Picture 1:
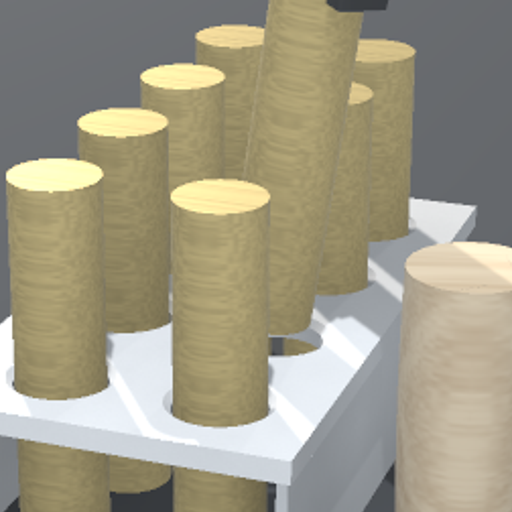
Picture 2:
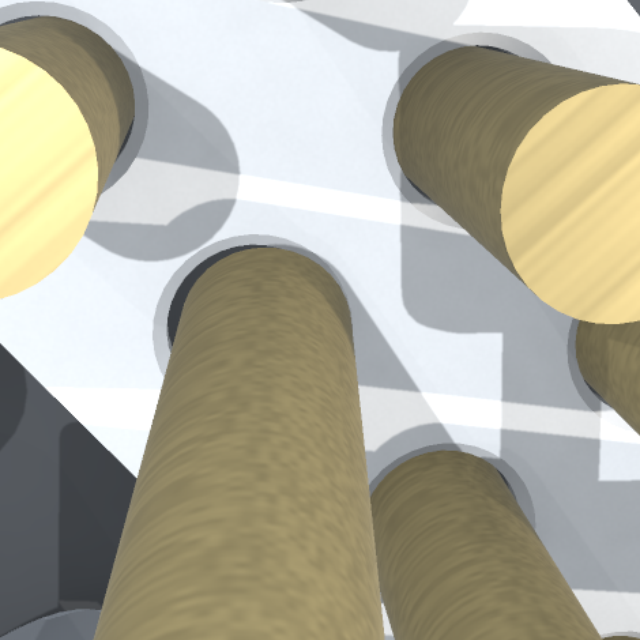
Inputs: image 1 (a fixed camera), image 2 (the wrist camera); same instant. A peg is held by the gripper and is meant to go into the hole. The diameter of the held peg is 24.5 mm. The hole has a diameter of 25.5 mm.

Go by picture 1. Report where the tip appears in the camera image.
[267, 314]

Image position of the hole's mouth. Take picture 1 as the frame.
[276, 334]

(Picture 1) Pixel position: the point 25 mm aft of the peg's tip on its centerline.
[280, 231]

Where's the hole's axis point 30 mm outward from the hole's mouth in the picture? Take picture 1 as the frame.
[277, 232]

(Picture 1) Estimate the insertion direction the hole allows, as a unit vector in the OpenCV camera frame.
[0.00, 0.92, 0.39]

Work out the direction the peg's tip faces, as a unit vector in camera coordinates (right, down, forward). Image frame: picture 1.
[-0.14, 0.90, 0.42]

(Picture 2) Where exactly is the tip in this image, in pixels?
[266, 328]

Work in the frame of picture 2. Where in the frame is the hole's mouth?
[253, 331]

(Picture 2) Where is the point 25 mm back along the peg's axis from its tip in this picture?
[260, 410]

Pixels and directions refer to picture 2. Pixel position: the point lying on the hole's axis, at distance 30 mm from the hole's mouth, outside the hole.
[266, 406]

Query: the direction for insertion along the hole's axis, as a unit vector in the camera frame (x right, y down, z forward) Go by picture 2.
[-0.14, -0.15, 0.98]

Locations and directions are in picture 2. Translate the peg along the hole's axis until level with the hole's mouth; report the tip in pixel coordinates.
[263, 316]

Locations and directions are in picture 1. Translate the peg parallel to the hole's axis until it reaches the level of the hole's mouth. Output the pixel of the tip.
[266, 333]

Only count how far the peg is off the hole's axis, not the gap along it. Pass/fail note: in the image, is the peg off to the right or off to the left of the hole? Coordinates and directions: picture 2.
Off to the right

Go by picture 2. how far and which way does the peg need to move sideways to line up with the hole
1.9 mm left

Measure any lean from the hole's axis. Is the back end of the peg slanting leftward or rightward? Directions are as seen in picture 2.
It slants leftward.

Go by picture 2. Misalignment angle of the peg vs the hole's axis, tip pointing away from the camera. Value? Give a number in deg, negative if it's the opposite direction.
-5

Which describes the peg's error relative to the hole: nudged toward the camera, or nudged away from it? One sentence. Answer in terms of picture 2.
It's nudged toward the camera.

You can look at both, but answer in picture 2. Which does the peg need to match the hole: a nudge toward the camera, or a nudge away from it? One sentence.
It needs a nudge away from the camera.
